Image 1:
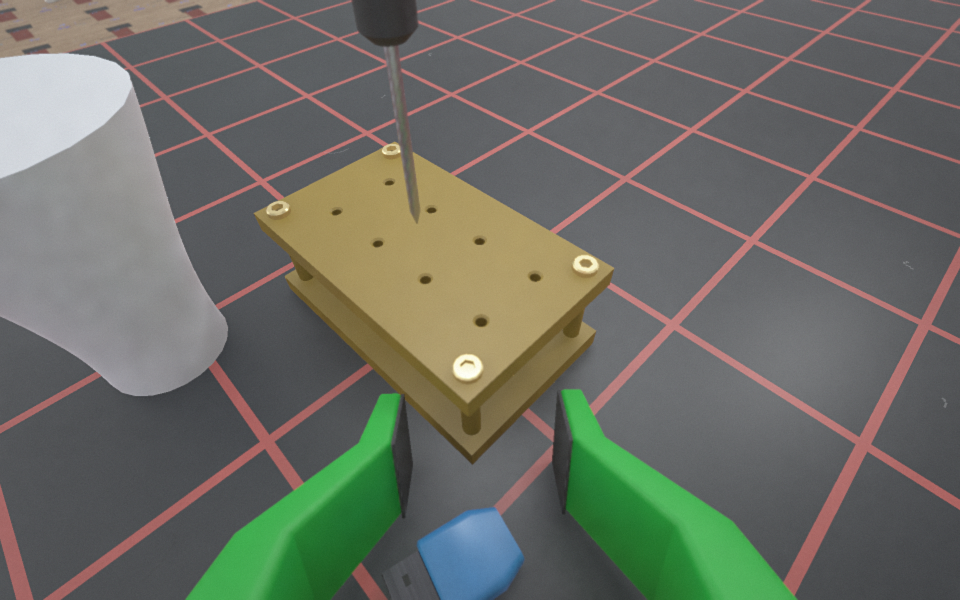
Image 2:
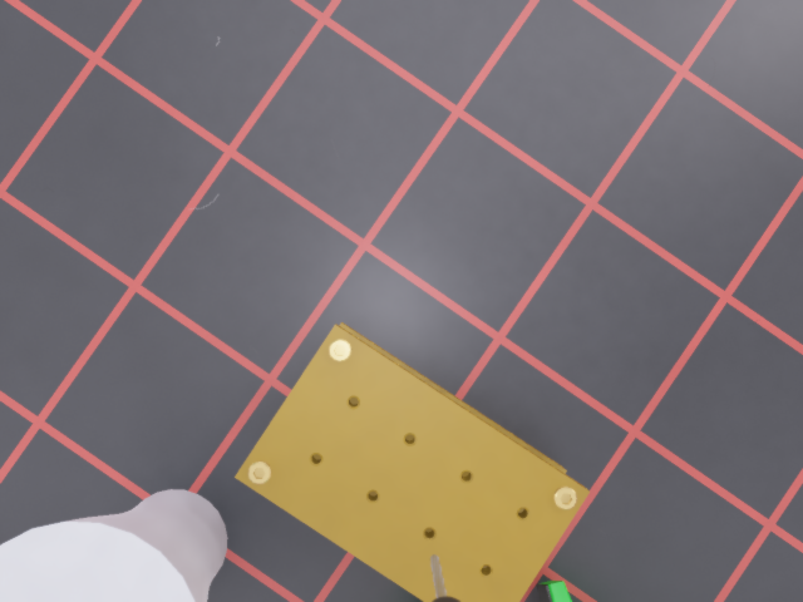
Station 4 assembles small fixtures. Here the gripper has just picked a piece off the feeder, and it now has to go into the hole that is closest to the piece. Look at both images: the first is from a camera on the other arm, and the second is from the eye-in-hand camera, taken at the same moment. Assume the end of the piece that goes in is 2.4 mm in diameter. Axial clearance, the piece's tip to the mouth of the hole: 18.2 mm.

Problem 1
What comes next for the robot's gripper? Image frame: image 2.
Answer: It's lined up and straight, so guide it straight in.
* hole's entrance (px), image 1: [425, 278]
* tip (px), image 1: [417, 223]
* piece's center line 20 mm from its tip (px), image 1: [405, 143]
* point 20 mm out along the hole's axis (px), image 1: [415, 217]
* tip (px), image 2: [433, 554]
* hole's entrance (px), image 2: [429, 534]
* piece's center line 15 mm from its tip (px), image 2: [437, 575]
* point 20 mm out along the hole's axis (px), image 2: [434, 557]
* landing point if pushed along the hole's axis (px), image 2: [429, 533]
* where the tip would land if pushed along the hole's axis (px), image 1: [425, 278]
